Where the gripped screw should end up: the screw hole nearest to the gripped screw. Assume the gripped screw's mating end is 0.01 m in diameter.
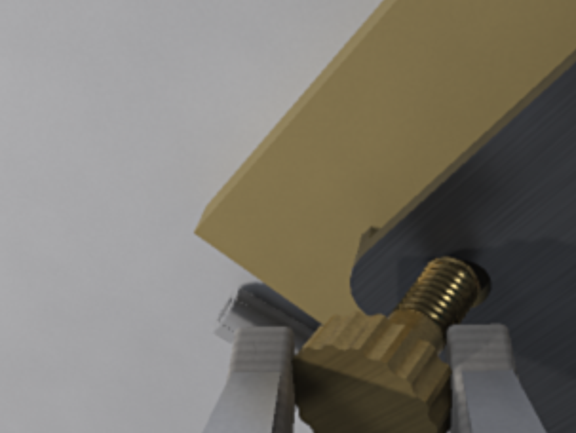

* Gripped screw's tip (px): (452, 281)
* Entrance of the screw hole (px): (459, 285)
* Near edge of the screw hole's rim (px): (460, 259)
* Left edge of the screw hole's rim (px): (427, 283)
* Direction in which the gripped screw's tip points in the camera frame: [0.51, -0.58, 0.63]
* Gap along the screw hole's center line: 4 mm
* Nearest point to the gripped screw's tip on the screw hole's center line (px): (458, 299)
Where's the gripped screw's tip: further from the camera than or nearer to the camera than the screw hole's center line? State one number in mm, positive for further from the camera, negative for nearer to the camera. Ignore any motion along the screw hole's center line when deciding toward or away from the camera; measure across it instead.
-4
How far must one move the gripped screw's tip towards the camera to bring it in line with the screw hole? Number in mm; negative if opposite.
-4
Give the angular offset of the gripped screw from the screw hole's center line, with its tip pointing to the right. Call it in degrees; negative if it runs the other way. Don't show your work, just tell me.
21
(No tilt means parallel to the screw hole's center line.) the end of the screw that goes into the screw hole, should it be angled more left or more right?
left
